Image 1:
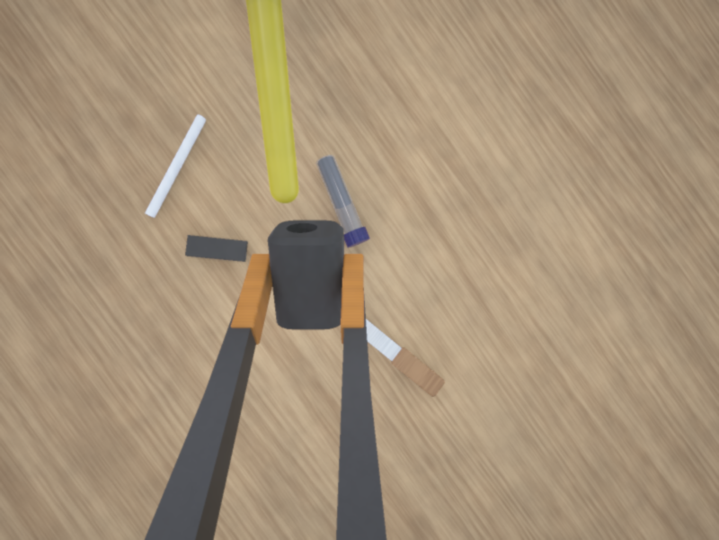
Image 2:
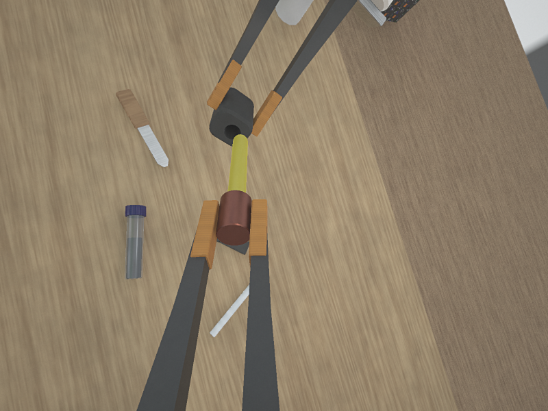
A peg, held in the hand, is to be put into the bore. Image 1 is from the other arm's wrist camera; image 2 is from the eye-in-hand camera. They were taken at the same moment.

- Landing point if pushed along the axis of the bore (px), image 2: (241, 129)
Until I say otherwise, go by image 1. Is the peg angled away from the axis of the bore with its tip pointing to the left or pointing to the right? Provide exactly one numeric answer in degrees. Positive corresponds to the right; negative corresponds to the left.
1
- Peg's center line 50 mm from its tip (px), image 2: (237, 186)
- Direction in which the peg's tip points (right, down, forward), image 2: [-0.04, -0.71, 0.70]
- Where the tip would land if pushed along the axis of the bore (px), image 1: (288, 232)
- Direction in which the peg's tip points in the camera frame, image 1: [0.03, 0.91, 0.42]
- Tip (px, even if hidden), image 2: (240, 138)
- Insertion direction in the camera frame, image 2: [-0.02, -0.70, 0.71]
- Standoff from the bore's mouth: 11.3 mm
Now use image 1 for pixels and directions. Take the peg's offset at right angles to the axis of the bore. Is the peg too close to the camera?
Yes.
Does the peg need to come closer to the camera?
No.
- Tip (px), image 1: (285, 202)
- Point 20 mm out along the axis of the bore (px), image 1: (298, 175)
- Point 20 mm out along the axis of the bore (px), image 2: (229, 147)
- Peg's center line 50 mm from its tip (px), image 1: (268, 39)
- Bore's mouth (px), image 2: (232, 132)
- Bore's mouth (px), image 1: (302, 227)
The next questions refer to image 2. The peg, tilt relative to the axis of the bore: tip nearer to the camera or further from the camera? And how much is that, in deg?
Nearer, 1 degree
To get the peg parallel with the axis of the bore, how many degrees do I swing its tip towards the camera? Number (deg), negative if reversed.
-1
